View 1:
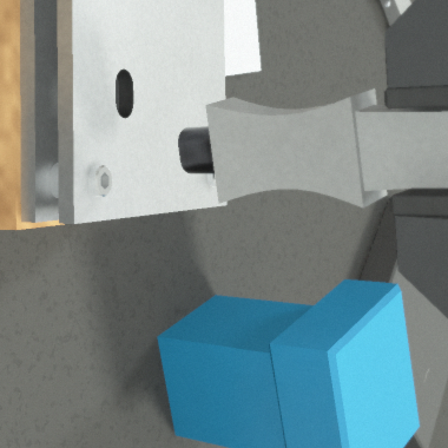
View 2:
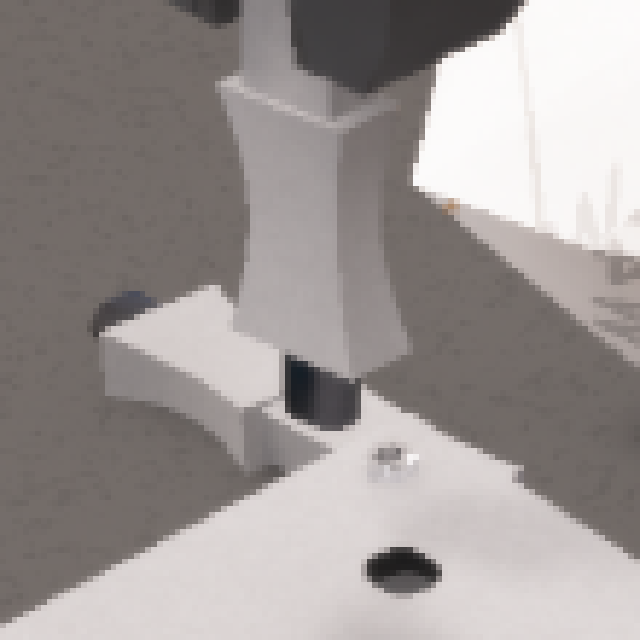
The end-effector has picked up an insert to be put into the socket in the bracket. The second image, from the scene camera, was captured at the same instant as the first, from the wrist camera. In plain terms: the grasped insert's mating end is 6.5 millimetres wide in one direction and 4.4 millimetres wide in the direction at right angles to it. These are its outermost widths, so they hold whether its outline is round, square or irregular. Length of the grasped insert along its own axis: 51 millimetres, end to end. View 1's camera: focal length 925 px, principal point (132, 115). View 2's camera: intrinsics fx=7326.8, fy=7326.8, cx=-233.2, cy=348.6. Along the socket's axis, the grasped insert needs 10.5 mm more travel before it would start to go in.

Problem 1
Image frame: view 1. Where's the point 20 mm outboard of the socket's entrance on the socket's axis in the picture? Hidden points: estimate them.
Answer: (252, 87)

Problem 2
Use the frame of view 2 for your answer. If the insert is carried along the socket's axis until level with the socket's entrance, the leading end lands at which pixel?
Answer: (347, 526)

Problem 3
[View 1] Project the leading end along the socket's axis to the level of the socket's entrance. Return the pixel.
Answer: (123, 151)

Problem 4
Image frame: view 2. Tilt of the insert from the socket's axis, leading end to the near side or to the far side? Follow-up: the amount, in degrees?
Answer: near side, 4°

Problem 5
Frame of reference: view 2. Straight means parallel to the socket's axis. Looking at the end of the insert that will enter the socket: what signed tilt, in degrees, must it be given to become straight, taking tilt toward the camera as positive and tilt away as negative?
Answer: -4°

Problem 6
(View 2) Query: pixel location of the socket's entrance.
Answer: (402, 571)

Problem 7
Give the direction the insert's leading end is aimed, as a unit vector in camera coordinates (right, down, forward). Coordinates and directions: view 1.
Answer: [-0.76, 0.04, 0.65]

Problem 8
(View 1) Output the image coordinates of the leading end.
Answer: (188, 150)

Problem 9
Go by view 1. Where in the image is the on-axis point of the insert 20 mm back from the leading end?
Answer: (317, 148)

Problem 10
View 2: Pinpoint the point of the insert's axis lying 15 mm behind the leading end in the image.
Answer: (315, 236)

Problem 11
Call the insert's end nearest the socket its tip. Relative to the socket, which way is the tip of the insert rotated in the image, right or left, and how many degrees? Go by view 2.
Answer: Left, 9 degrees

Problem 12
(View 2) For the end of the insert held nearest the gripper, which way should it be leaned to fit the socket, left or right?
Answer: left

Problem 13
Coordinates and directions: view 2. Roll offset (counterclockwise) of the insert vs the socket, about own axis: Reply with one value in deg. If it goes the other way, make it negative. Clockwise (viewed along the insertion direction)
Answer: 11

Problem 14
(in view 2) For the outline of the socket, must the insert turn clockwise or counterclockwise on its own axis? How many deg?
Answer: clockwise, 11°

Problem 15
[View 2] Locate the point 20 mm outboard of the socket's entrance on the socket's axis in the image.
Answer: (355, 351)

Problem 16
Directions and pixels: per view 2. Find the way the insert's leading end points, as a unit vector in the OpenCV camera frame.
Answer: [0.07, 0.89, 0.45]

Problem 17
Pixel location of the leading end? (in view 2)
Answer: (323, 413)

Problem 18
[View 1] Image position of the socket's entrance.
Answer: (124, 93)

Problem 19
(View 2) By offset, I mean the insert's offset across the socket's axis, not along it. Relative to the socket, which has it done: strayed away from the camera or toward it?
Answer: away

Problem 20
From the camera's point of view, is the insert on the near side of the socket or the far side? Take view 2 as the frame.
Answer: The far side.
